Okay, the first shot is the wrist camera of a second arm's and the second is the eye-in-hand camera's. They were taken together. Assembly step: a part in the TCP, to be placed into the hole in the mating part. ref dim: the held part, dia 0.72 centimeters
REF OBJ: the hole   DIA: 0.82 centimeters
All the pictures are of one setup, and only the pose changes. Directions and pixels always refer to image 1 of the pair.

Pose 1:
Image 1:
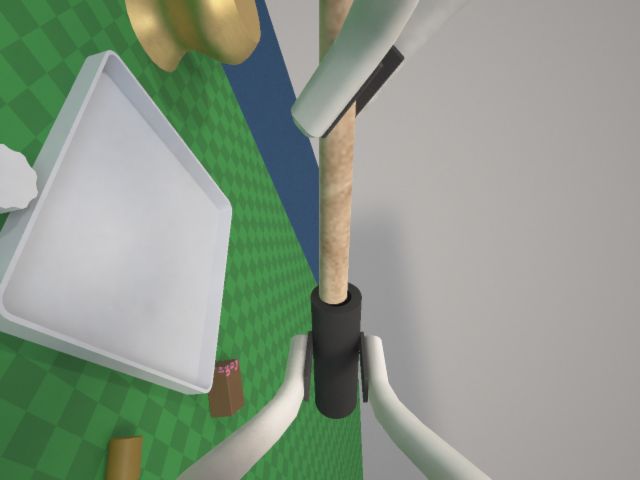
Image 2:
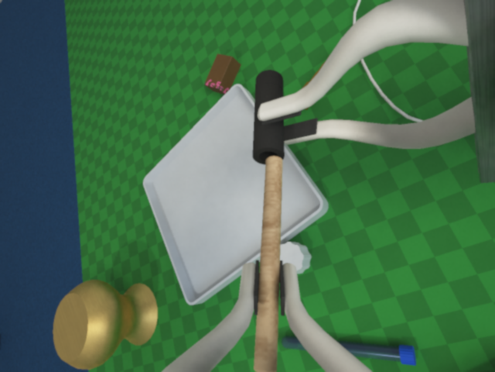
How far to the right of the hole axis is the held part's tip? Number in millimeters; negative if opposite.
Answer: -1
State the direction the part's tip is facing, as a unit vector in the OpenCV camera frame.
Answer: [0.00, 0.86, 0.51]

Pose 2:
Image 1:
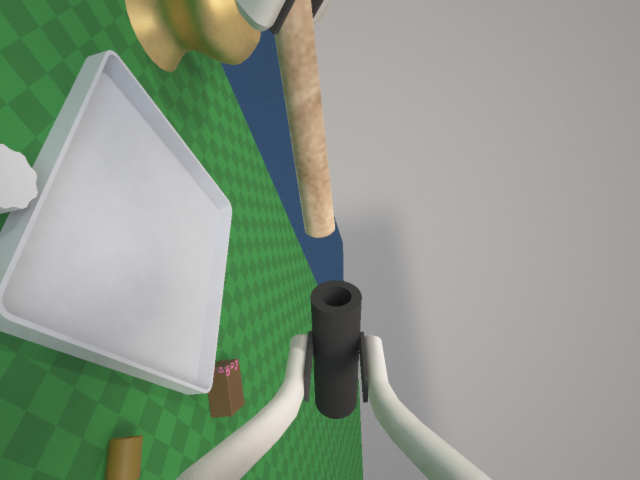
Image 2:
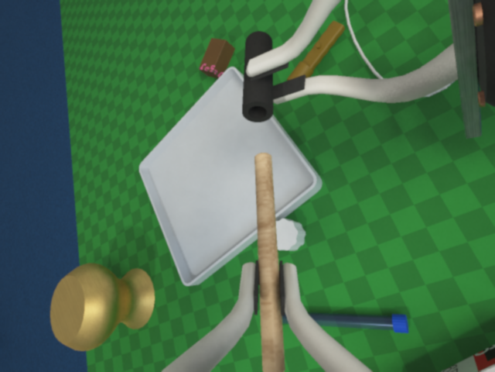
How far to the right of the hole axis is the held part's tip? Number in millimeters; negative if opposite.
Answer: -4
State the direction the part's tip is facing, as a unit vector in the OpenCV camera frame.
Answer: [0.11, 0.84, 0.53]

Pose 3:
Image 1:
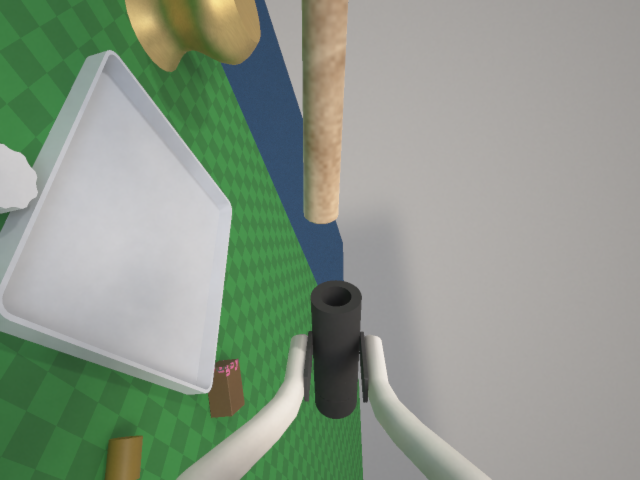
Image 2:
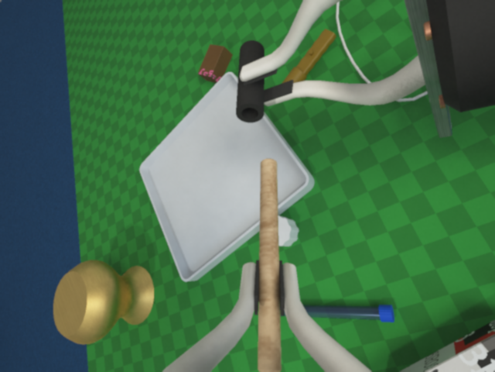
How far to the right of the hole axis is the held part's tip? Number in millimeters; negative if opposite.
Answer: -3
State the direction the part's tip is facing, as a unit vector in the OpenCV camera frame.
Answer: [-0.01, 0.83, 0.55]
